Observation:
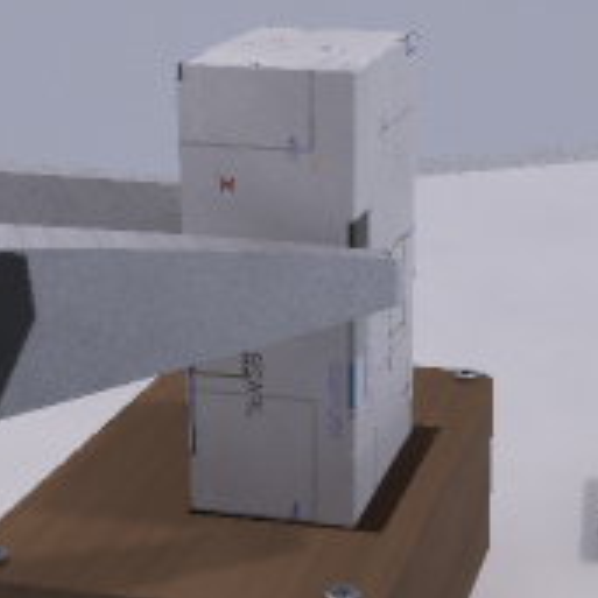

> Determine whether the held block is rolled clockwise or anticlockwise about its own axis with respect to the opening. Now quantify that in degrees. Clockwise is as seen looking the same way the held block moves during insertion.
0 degrees
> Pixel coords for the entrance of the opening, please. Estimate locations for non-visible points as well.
(322, 467)
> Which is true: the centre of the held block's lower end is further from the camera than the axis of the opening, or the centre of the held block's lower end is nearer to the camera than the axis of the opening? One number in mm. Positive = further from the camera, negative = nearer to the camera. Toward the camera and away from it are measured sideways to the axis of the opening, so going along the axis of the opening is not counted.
-1.6
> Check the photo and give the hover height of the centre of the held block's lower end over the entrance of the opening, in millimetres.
0.6 mm
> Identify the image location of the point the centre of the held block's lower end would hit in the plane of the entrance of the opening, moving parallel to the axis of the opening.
(308, 471)
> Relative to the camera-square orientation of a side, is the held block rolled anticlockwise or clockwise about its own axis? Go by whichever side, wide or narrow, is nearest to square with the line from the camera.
clockwise
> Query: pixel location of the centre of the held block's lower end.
(308, 468)
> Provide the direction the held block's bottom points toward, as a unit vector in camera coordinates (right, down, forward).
[-0.01, 0.94, 0.34]
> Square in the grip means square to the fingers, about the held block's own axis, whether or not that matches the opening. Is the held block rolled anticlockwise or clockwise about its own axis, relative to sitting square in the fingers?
clockwise
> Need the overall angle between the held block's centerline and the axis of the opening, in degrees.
0 degrees
